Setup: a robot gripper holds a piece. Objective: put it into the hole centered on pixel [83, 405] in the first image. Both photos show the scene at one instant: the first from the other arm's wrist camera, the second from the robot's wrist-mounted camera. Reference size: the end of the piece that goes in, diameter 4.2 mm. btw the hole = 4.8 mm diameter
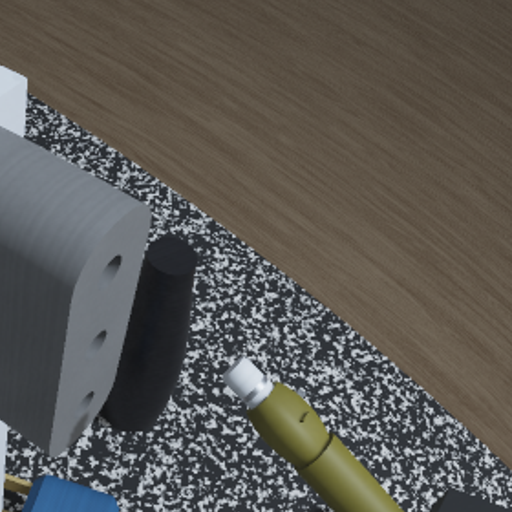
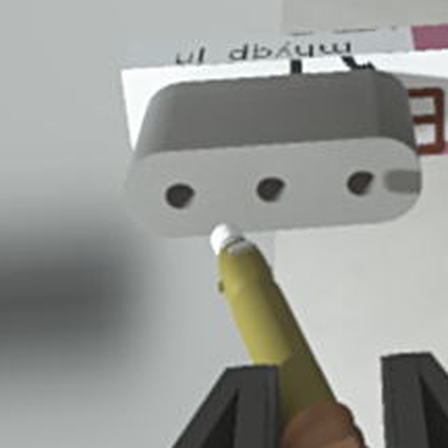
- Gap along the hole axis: 16.6 mm
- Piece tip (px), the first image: [232, 367]
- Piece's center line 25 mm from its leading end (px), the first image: [363, 505]
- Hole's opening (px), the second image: [361, 183]
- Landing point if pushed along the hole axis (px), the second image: [234, 164]

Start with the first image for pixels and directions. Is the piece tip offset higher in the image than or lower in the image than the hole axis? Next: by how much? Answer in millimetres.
Higher, 15.4 mm

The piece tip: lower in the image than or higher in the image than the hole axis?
Higher

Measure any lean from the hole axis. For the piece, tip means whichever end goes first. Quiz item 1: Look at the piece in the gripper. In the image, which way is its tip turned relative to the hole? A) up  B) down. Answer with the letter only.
A

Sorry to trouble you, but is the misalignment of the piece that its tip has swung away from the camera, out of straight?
No
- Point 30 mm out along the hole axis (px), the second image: [373, 323]

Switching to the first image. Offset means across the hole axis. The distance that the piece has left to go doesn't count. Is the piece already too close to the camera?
Yes

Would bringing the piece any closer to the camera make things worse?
Yes
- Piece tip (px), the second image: [225, 234]
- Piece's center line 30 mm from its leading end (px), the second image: [295, 385]
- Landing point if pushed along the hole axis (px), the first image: [124, 296]
